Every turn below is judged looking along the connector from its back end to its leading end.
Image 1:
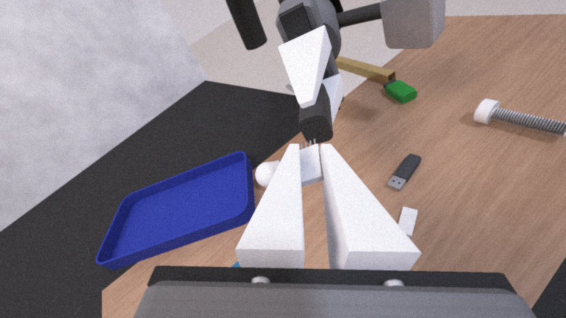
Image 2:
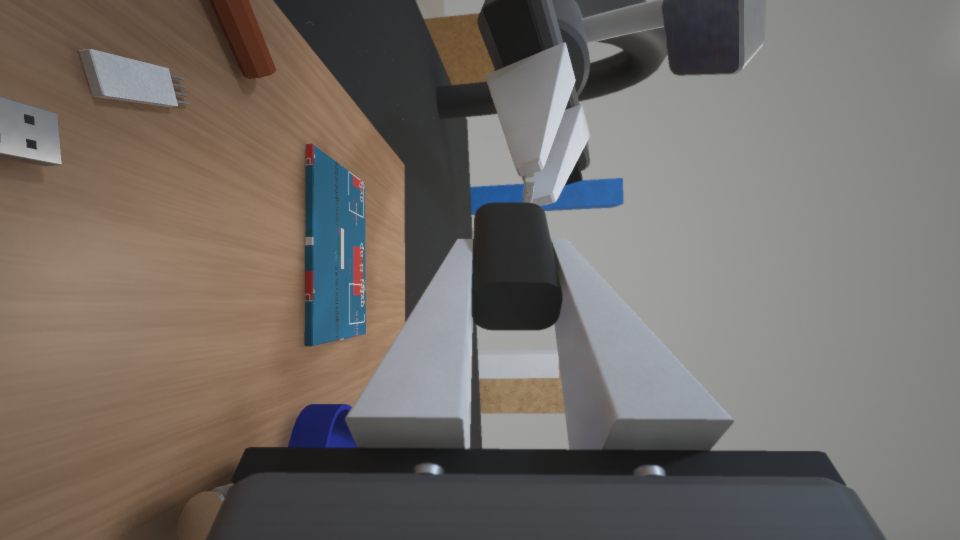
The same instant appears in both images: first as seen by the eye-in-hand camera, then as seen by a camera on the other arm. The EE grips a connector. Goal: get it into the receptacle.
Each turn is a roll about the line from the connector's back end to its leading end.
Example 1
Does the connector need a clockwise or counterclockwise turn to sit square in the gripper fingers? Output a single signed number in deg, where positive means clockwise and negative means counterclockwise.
25.4

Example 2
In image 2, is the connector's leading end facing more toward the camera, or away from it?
toward

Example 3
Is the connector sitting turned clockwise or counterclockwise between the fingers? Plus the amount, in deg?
25.4 degrees counterclockwise
